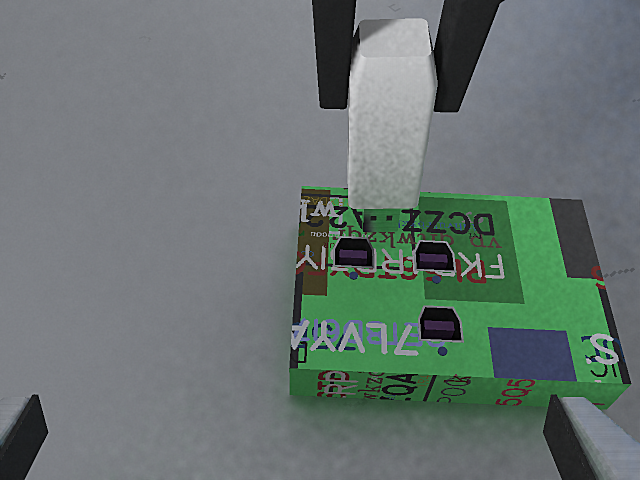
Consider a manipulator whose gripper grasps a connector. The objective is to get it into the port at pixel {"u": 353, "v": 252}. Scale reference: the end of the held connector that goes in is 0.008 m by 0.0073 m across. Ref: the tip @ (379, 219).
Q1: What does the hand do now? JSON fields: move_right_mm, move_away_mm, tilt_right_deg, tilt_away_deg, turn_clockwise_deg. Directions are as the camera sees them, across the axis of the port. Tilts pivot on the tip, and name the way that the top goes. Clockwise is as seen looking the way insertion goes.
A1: {"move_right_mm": -4.8, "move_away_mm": -7.5, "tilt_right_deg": 3, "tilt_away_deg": 4, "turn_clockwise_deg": 2}
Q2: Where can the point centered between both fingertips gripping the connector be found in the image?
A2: (388, 93)
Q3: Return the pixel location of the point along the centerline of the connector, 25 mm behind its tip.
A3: (385, 147)
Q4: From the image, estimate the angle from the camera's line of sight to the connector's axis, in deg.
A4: 35.5
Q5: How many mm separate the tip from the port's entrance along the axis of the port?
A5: 4 mm
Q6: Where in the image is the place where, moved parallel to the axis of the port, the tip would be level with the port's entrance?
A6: (377, 230)
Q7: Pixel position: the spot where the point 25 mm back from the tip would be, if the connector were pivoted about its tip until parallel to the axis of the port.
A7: (392, 142)
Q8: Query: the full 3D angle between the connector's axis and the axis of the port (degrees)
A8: 5.0
